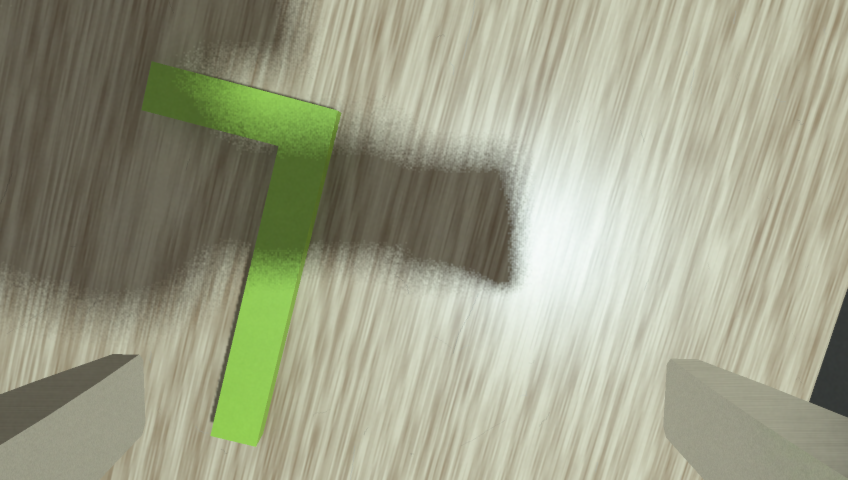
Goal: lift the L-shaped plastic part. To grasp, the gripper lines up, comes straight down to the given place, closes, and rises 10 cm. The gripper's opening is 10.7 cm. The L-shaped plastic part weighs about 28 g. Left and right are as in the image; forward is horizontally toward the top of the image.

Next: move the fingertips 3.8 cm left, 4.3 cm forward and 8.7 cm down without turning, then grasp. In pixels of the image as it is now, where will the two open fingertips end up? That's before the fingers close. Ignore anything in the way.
(123, 171) and (456, 176)

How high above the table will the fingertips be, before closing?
1.8 cm

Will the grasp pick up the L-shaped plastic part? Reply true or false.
false
